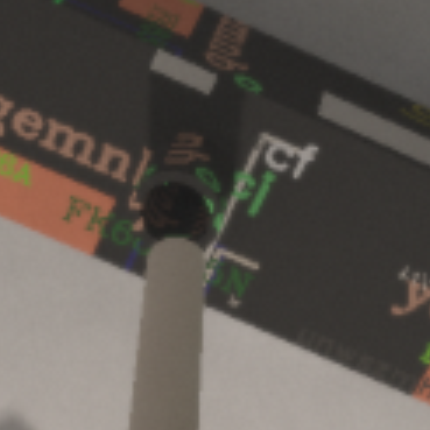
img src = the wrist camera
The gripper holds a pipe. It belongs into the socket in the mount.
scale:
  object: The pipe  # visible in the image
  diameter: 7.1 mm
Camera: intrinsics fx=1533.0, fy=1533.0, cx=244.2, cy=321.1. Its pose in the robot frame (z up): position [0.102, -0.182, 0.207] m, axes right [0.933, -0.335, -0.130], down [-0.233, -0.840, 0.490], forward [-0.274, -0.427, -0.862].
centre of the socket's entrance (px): (175, 214)
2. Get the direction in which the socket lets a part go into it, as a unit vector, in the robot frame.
[0.00, 0.00, -1.00]
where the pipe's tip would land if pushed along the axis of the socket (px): (192, 218)
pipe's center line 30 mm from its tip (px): (165, 406)
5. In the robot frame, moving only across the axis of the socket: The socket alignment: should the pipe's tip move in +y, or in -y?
+y
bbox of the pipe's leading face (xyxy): [147, 237, 205, 288]
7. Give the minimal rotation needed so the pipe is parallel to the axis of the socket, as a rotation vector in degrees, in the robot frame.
[-4, -6, 0]
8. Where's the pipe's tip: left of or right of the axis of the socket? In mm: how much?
right, 2.2 mm
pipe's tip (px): (176, 263)
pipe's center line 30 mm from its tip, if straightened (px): (127, 396)
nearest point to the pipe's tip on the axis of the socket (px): (158, 259)
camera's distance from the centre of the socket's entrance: 19.5 cm
